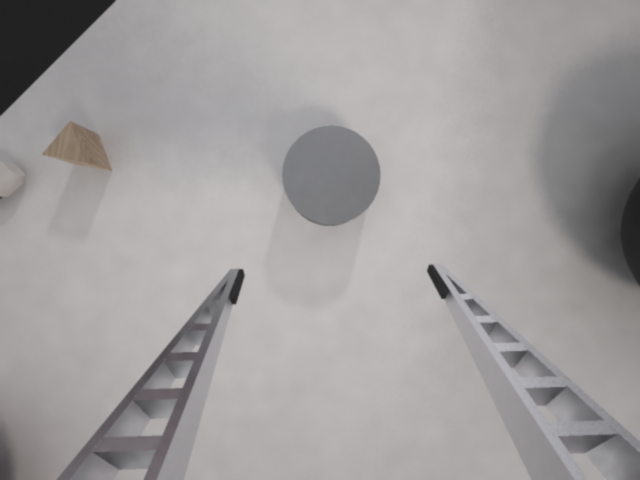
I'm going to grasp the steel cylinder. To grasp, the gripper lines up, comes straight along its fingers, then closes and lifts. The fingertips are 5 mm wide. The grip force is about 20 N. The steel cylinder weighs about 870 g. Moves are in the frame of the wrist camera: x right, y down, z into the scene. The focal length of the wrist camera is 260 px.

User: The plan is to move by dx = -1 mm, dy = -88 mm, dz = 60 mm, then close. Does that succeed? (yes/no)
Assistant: no

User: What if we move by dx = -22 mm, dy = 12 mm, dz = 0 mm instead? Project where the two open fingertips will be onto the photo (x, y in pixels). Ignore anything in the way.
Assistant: (201, 295) and (385, 290)

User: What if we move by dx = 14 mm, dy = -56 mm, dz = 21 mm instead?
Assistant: (279, 172) and (436, 169)

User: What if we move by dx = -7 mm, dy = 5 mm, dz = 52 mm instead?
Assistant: (255, 270) and (387, 266)
